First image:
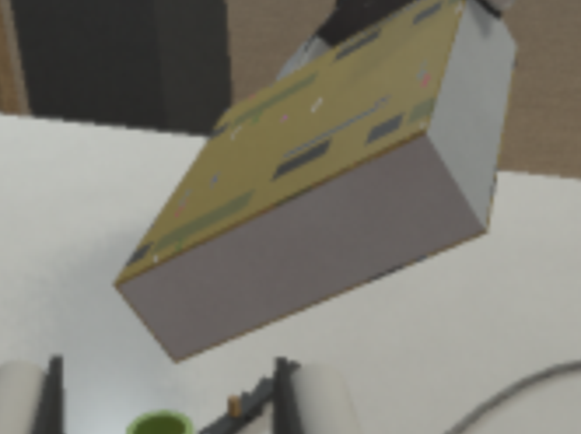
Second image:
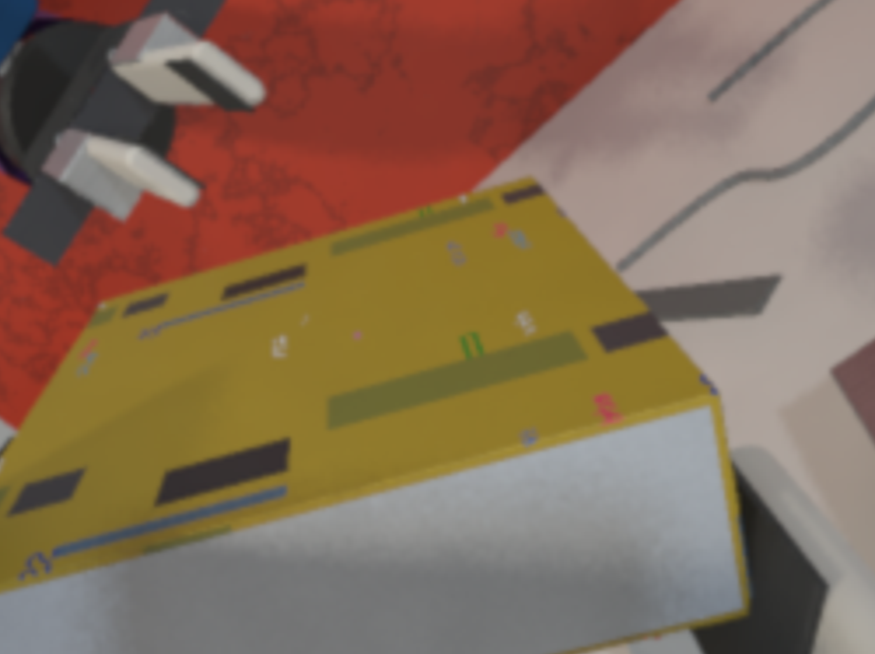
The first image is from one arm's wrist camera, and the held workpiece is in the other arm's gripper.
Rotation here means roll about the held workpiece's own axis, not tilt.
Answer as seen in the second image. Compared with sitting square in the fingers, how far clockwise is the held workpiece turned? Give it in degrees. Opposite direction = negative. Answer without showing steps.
-17.4

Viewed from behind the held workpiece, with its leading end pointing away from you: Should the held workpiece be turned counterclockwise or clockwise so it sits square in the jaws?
clockwise

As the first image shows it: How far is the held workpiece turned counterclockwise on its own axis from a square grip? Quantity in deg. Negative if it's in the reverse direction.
-17.4
